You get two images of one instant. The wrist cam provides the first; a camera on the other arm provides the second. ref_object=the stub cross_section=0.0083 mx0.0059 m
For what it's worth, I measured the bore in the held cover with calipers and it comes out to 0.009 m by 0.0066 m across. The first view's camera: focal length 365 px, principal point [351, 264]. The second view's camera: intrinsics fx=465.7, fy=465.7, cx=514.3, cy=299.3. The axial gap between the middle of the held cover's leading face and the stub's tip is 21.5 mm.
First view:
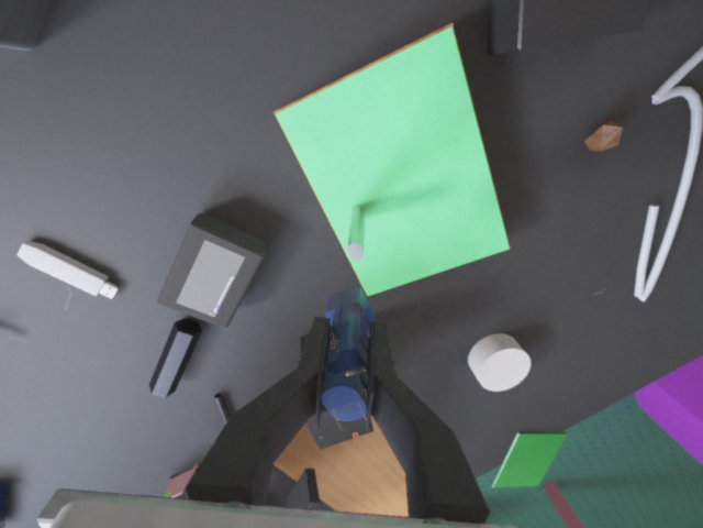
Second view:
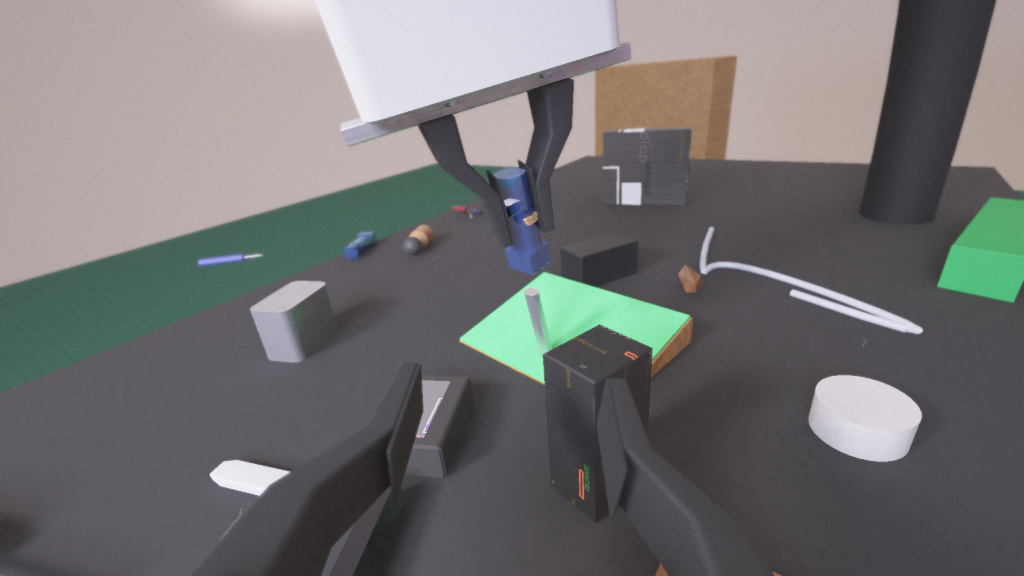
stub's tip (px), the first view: [355, 252]
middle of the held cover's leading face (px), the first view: [351, 306]
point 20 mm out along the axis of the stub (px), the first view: [353, 279]
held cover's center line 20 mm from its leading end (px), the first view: [348, 344]
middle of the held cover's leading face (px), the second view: [530, 264]
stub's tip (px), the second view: [531, 291]
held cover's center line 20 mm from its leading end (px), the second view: [521, 225]
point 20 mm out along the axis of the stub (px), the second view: [522, 257]
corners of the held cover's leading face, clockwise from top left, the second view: [508, 267], [527, 254], [552, 261], [533, 275]
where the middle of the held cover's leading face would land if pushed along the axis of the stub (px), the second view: [539, 302]
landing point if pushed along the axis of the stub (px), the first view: [353, 275]
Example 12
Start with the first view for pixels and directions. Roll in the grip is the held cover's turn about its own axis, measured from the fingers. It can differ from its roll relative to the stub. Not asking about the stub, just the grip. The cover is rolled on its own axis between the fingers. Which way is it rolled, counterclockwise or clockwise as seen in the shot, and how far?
Counterclockwise, 27°
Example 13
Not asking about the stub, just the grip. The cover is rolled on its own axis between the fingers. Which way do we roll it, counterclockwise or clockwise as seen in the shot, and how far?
Clockwise, 27°
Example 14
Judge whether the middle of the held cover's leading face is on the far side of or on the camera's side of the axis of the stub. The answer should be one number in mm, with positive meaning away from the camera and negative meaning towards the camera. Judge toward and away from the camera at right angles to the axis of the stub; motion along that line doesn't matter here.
11.1
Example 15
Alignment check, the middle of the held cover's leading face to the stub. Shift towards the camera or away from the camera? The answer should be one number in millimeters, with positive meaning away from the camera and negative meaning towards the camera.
-11.1
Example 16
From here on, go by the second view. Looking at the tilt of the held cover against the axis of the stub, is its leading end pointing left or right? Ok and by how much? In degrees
0 deg
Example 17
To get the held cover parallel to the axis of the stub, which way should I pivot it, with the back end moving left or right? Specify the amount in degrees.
0 deg
